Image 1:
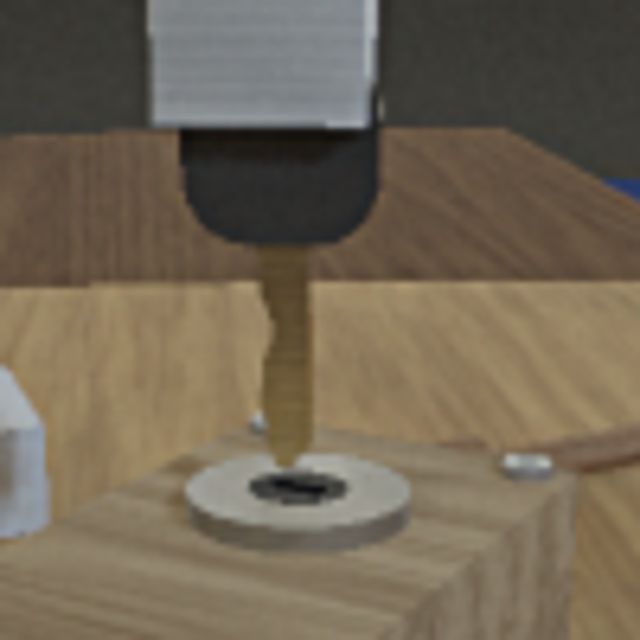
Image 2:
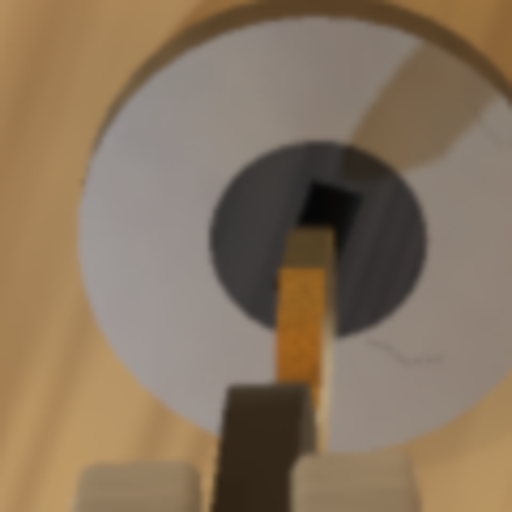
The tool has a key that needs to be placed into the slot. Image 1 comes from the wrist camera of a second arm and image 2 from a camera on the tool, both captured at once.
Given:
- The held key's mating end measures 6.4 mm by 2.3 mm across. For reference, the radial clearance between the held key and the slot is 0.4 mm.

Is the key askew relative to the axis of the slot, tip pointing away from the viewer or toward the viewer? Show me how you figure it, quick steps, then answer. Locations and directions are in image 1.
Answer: If it were straight, the key would be seen about 71° from end-on
It's seen about 70° from end-on
Its rear end leans 71 - 70 = 1° toward the viewer, so its tip points away from the viewer
=> away
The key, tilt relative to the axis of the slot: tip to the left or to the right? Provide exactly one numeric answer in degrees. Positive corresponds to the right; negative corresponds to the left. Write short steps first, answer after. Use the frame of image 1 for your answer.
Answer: Tip at (285,463)
30 mm back along its center line: (282,220)
If it were straight, that would be at (286,218)
The difference has a component of 4.1 px to the left
At about 8.68 px/mm, that's 4.1 / 8.68 = 0.5 mm
Its rear end leans asin(0.5 / 30) = 1° that way, so its tip points to the right
=> 1
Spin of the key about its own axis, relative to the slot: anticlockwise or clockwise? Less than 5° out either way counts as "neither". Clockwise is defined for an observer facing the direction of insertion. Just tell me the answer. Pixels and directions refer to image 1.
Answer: anticlockwise
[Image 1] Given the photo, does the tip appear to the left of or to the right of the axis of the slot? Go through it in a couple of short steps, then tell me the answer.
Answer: Tip at (285,463), slot at (298,487)
Gap along the axis ≈ 3.1 mm
Pushed straight in, it lands at (285,487)
Its miss has a component of 12.7 px to the left
Scale that way ≈ 8.24 px/mm
Offset = 12.7 / 8.24 = 1.5 mm
=> left
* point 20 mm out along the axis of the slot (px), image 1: (299,327)
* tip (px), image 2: (312,244)
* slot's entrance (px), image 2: (318,241)
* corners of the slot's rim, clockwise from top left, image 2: (312,178), (364,194), (324,303), (272,287)
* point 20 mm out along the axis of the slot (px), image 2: (316,445)
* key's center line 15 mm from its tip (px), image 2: (300,393)
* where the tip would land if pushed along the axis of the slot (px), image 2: (312,217)
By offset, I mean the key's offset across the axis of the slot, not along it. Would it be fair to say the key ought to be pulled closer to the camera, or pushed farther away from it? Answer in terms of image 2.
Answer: pushed
